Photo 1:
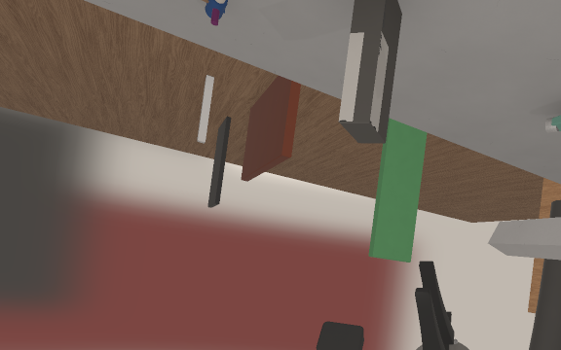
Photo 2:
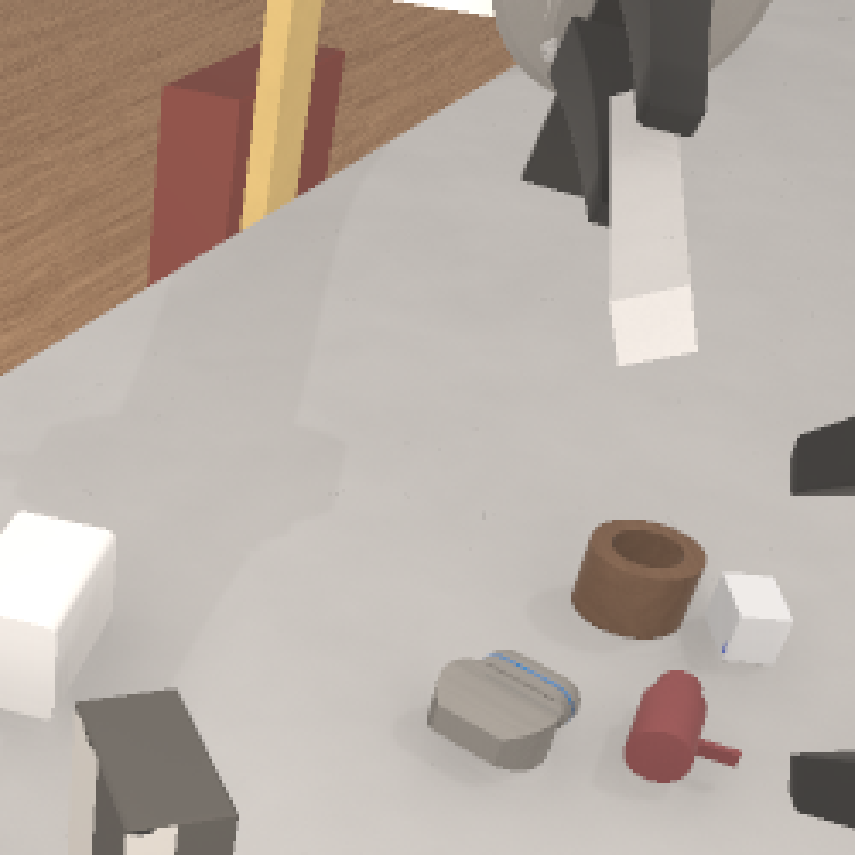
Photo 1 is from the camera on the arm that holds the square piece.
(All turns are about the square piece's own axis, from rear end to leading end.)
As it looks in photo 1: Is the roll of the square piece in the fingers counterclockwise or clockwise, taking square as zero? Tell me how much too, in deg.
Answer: Clockwise, 31°
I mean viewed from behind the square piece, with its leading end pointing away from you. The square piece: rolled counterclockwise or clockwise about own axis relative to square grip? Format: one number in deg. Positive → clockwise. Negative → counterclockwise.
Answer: +31
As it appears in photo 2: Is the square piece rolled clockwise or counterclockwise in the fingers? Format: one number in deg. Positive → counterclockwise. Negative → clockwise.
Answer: +31
